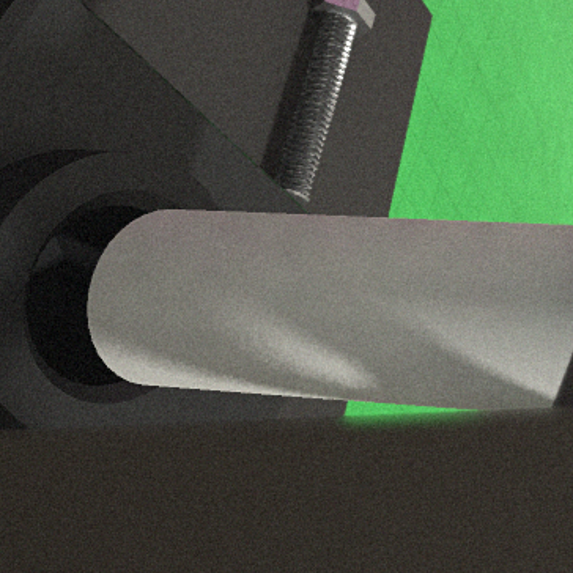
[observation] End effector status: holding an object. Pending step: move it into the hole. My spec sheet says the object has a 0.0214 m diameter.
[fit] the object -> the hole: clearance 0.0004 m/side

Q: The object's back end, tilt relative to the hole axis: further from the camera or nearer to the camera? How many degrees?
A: 0°
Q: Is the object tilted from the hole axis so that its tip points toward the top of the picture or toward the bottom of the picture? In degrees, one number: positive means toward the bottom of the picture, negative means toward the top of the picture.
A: 0
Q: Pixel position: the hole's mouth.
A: (132, 295)
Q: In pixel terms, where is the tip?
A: (169, 296)
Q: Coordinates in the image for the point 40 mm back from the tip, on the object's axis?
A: (481, 314)
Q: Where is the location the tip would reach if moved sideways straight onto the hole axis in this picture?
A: (170, 297)
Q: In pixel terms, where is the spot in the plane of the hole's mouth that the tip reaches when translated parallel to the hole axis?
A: (131, 293)
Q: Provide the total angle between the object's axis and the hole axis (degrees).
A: 0°
